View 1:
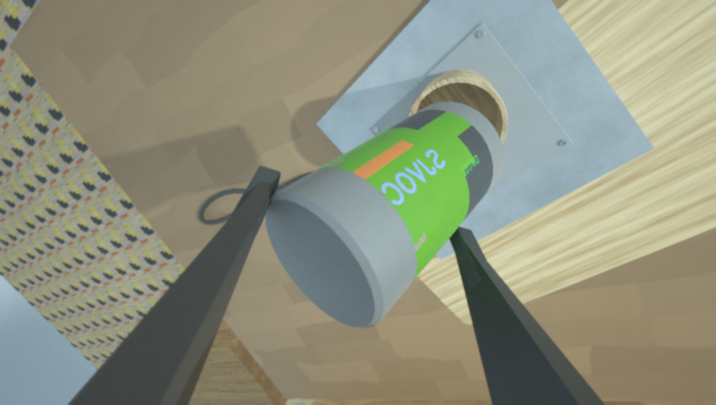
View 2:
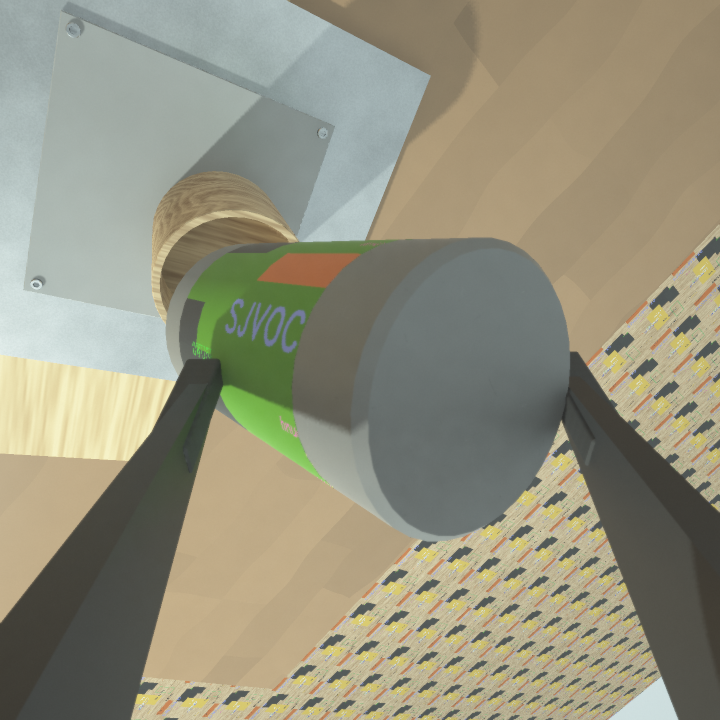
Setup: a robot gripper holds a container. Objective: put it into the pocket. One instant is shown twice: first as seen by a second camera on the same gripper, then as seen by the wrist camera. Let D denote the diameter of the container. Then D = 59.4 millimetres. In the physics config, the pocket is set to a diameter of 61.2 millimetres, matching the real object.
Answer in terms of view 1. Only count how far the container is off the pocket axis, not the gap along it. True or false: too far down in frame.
True
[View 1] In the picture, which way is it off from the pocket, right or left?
left
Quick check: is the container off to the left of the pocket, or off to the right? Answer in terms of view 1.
It's off to the left.
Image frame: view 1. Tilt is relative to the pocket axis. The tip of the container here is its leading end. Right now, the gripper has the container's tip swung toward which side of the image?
Right
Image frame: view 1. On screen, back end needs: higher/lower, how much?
Higher, 8.3°
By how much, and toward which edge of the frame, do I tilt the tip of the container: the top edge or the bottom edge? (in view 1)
8.3° toward the bottom edge
